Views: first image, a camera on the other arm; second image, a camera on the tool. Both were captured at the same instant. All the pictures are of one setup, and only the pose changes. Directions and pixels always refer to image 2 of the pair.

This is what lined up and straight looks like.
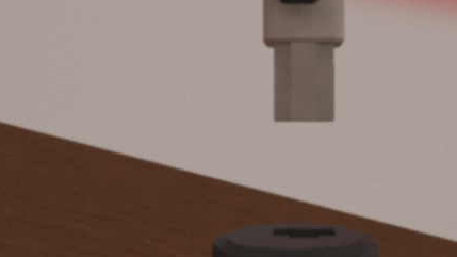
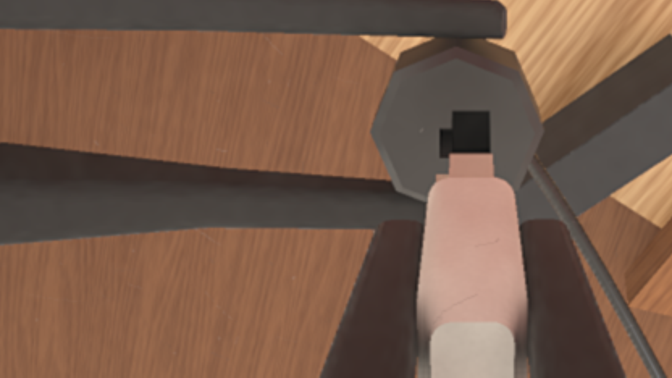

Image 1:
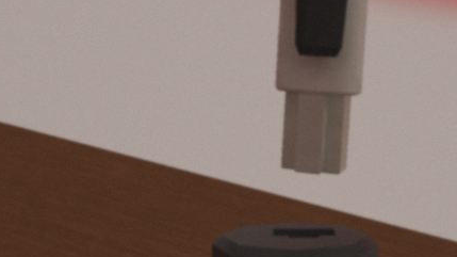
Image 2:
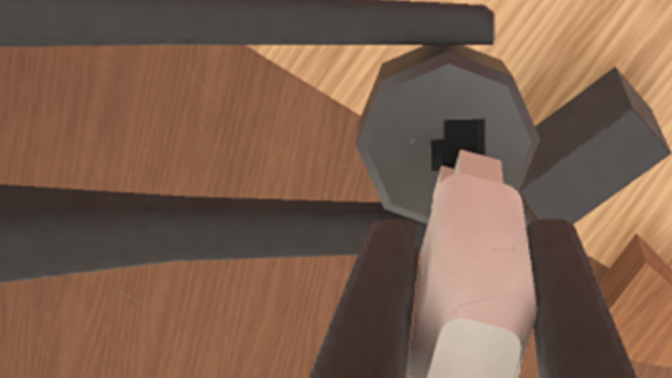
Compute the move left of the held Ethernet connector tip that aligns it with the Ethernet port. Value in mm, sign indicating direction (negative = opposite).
-0.7

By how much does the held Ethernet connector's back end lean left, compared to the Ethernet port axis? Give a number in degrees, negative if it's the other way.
6.2

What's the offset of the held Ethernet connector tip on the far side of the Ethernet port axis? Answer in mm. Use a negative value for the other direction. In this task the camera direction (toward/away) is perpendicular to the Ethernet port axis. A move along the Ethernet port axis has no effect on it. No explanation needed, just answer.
1.9
